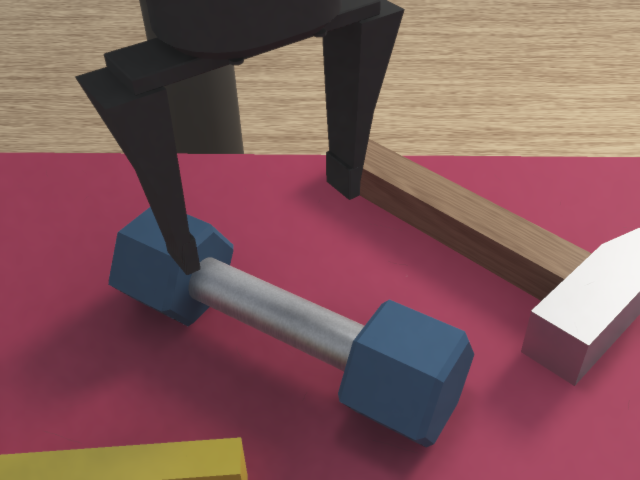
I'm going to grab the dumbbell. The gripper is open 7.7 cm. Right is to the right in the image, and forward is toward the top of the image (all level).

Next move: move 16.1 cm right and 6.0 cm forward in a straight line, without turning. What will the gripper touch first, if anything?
Nothing
